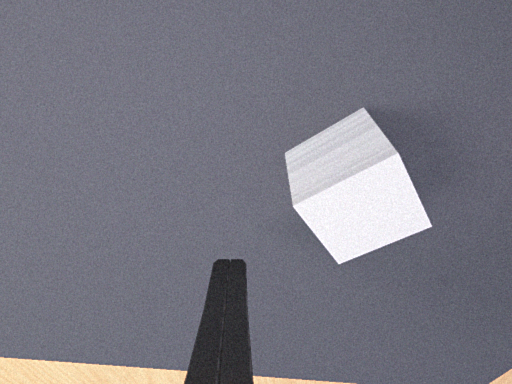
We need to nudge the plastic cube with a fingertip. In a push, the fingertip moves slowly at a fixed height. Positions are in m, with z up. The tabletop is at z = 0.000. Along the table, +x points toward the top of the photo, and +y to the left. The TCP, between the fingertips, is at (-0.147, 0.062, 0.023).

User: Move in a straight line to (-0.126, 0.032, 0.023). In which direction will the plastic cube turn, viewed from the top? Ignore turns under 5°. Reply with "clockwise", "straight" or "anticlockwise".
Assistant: straight

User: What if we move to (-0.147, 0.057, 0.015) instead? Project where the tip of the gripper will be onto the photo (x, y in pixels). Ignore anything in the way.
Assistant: (244, 246)

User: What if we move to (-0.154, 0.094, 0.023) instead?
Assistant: (141, 276)

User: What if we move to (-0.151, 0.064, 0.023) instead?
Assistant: (224, 271)
